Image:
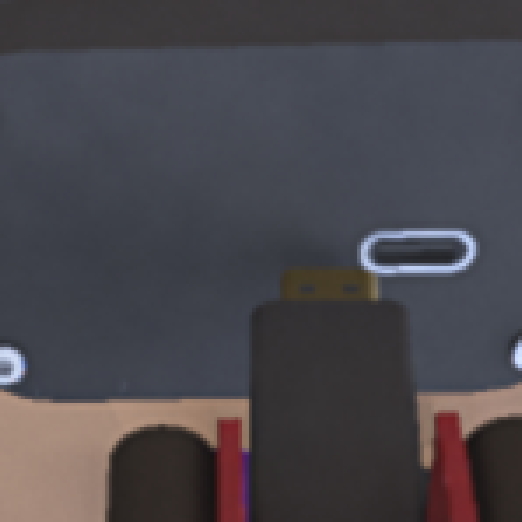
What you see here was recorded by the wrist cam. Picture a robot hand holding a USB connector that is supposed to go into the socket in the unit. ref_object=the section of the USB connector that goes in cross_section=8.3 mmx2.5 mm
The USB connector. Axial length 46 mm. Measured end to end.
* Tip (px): [328, 277]
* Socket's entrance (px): [417, 251]
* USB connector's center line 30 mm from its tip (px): [336, 513]
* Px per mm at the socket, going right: 11.5
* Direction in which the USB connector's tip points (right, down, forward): [0.02, -0.69, 0.72]
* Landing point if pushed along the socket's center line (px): [327, 259]
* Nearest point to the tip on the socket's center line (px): [420, 270]
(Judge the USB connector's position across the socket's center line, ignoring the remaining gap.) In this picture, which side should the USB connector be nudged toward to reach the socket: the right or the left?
It should be nudged toward the right.
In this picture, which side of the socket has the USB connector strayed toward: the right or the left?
It has strayed toward the left.
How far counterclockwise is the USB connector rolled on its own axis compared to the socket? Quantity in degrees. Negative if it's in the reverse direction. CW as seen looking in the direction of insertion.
0
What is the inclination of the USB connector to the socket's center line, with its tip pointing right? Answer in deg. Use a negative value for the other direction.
+2
